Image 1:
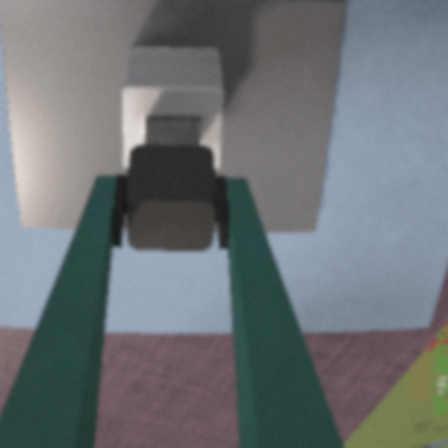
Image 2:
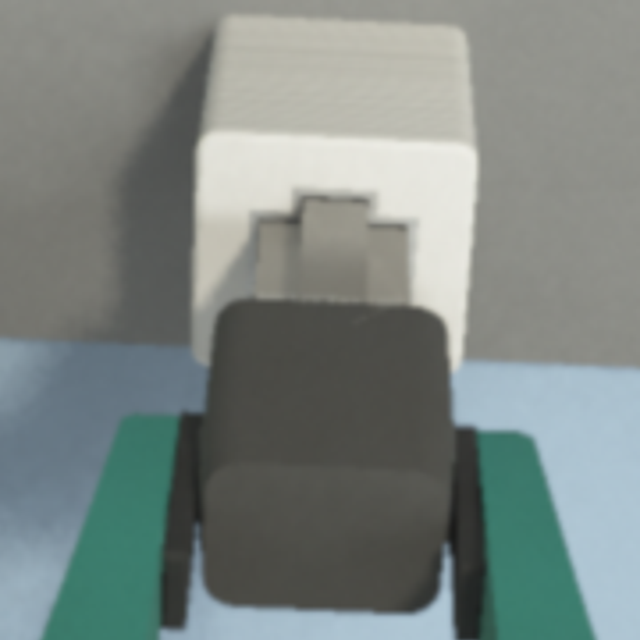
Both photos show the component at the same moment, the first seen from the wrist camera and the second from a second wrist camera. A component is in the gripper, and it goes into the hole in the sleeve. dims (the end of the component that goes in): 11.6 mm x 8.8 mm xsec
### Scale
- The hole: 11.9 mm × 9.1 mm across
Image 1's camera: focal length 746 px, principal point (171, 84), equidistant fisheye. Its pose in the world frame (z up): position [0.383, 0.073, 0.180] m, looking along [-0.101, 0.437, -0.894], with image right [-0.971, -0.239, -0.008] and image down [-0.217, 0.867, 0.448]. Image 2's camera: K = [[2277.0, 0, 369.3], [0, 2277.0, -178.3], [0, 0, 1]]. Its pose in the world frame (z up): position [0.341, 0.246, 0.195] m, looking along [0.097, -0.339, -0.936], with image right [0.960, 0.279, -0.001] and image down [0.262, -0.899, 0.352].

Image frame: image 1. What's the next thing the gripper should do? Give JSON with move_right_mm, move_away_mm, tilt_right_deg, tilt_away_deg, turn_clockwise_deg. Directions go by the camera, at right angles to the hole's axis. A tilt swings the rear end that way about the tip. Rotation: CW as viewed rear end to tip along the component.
{"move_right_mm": 0.1, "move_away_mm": 0.0, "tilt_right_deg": 0, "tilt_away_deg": 0, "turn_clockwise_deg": 0}
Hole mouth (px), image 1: (172, 131)
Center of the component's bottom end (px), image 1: (172, 131)
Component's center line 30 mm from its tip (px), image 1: (170, 213)
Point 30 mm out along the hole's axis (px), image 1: (171, 212)
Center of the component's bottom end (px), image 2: (332, 260)
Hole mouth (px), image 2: (331, 259)
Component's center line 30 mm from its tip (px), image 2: (325, 499)
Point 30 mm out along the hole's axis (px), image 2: (324, 498)
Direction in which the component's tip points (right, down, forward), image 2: [0.00, -0.35, 0.94]
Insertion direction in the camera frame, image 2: [0.00, -0.35, 0.94]
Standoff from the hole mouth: 0.02 cm
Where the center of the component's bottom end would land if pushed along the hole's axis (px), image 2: (332, 259)
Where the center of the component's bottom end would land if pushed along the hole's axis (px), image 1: (172, 131)

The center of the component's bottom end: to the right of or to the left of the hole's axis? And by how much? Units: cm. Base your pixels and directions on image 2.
Right, 0.01 cm
